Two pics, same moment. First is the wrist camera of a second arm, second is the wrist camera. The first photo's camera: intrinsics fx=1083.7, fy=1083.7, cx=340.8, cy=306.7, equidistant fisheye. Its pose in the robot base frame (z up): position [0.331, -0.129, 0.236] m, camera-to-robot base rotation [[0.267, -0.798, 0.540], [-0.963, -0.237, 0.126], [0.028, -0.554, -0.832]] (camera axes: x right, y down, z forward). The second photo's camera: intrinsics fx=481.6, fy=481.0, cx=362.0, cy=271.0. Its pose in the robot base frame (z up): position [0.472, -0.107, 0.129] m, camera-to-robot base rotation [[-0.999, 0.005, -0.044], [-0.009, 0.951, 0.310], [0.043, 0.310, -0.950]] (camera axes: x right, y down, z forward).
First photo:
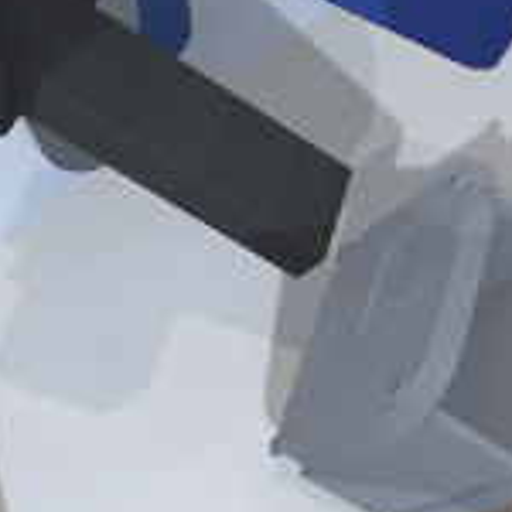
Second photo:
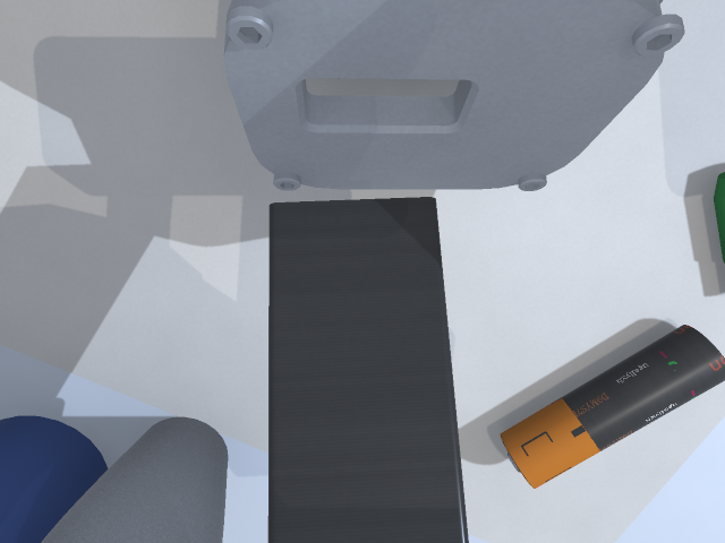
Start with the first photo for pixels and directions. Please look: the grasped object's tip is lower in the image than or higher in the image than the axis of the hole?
Higher
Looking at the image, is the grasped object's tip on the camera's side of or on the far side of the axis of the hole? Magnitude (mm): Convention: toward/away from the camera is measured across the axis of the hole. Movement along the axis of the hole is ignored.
6.2 mm to the far side
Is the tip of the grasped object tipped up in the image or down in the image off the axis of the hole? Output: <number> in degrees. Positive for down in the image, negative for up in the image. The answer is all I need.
-2
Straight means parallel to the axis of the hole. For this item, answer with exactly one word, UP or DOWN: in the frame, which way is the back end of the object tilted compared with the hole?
DOWN
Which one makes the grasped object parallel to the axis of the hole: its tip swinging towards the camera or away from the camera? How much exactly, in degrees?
1° towards
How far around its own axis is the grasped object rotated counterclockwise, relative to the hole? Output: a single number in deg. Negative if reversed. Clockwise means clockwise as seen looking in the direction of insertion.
1
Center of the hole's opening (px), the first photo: (390, 278)
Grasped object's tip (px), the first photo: (324, 223)
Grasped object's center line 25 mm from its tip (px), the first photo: (228, 163)
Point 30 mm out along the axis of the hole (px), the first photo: (278, 204)
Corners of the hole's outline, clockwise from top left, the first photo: (388, 242), (423, 220), (393, 318), (357, 338)
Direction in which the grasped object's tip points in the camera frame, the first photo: [0.80, 0.48, 0.37]
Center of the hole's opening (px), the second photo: (385, 108)
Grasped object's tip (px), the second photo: (353, 214)
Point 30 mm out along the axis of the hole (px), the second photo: (390, 283)
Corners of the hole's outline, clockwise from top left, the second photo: (300, 82), (475, 84), (455, 130), (306, 129)
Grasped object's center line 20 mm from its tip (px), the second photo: (358, 336)
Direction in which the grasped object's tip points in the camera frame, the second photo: [-0.05, -0.96, 0.26]
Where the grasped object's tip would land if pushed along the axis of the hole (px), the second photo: (351, 120)
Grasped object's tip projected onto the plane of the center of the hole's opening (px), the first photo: (387, 265)
